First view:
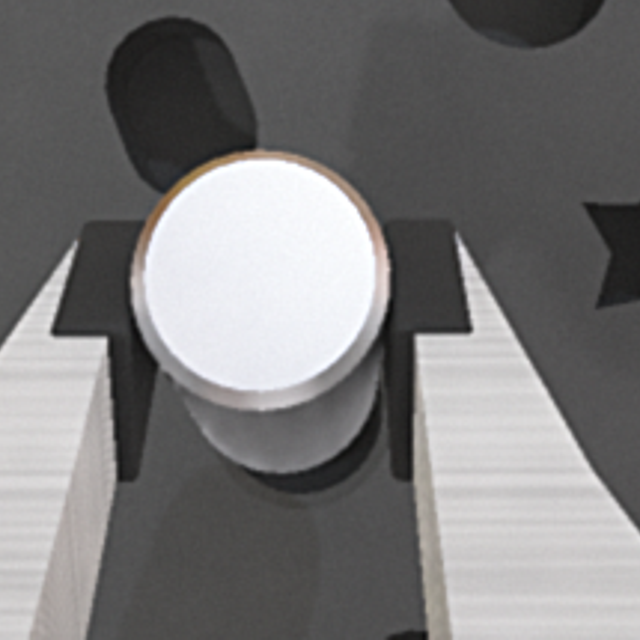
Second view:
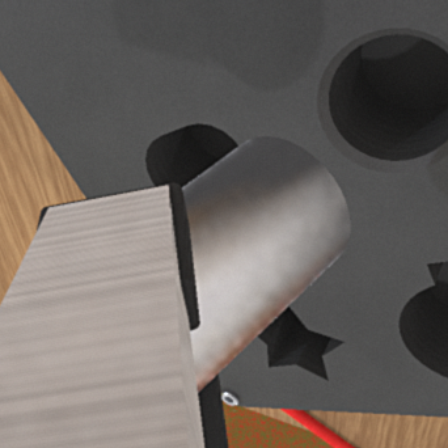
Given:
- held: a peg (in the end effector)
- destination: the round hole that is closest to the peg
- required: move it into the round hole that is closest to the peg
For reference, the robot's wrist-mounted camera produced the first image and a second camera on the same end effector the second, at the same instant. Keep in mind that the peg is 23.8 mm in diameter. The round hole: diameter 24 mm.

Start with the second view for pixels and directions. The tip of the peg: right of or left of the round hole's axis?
Left
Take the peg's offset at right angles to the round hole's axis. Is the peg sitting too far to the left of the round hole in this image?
Yes
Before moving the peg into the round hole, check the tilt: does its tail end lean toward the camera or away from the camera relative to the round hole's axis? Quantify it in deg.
Away, 8°
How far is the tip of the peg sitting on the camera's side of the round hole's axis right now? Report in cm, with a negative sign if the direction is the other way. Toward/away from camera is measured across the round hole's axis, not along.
-0.52
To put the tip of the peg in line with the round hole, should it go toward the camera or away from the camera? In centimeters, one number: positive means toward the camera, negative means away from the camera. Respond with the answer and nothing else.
0.52
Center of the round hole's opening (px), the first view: (300, 407)
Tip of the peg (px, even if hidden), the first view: (281, 371)
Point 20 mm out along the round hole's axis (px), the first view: (297, 427)
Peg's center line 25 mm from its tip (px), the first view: (272, 329)
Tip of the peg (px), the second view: (289, 201)
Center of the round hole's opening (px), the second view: (391, 106)
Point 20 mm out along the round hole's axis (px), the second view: (358, 164)
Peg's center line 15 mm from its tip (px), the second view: (229, 252)
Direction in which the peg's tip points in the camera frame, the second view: [0.70, -0.59, 0.41]
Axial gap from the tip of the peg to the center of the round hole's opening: 2.97 cm
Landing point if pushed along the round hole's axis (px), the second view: (347, 113)
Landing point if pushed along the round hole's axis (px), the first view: (287, 350)
